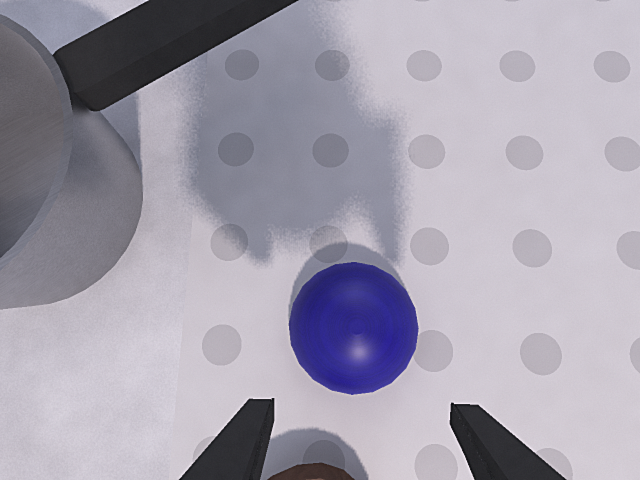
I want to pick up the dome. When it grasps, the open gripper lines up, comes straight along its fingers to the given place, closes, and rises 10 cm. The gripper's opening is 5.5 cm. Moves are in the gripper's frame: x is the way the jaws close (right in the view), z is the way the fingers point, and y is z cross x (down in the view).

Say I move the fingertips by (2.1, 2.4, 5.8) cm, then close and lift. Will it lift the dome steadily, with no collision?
No.

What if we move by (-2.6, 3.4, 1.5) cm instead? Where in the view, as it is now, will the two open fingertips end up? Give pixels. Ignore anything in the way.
(211, 468) and (360, 472)

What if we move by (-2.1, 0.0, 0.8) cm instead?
(216, 393) and (379, 397)

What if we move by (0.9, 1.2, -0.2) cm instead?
(301, 447) and (478, 452)

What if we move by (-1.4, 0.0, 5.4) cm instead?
(261, 338) and (382, 341)

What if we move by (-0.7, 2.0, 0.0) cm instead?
(254, 465) and (424, 470)

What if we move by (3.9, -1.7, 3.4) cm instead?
(385, 320) and (527, 322)

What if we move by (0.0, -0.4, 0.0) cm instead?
(274, 398) and (450, 402)
